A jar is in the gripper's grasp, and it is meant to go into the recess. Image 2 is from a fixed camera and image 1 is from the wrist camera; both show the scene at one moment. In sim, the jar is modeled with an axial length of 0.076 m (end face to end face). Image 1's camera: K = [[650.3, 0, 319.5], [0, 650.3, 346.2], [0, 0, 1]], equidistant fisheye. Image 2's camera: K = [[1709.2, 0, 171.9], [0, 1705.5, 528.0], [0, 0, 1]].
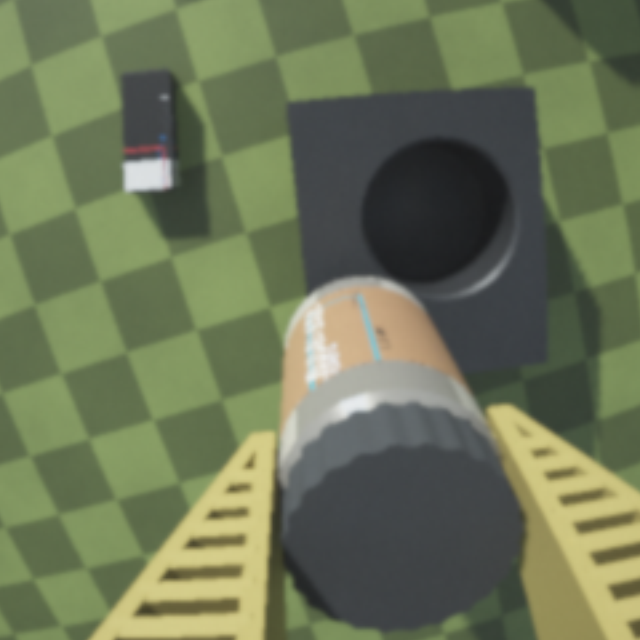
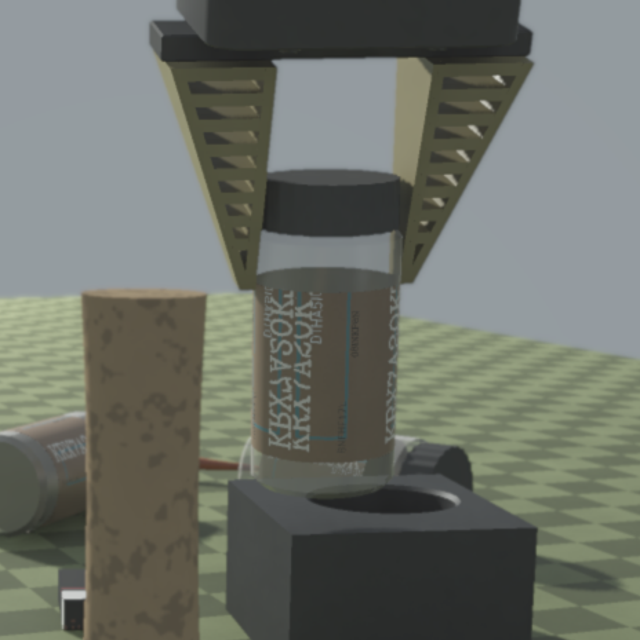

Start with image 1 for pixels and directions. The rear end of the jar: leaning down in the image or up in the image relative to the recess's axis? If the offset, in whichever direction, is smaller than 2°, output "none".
Down

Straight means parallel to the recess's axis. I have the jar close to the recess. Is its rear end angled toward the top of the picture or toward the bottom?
Bottom

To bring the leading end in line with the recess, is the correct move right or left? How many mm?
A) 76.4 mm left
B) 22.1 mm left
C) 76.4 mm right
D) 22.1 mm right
D

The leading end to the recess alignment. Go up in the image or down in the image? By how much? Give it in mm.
30.3 mm up

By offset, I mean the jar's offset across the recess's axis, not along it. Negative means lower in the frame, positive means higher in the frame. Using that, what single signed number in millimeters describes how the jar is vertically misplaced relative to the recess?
-30.3 mm

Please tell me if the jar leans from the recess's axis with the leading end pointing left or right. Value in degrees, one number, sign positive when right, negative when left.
1
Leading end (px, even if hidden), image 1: (360,346)
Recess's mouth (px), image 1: (442,218)
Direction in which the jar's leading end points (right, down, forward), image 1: [-0.03, -0.37, 0.93]
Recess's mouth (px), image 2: (382,498)
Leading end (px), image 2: (321,479)
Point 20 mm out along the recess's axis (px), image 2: (385,426)
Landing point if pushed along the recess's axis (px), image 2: (320,521)
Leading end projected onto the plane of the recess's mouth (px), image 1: (355,335)
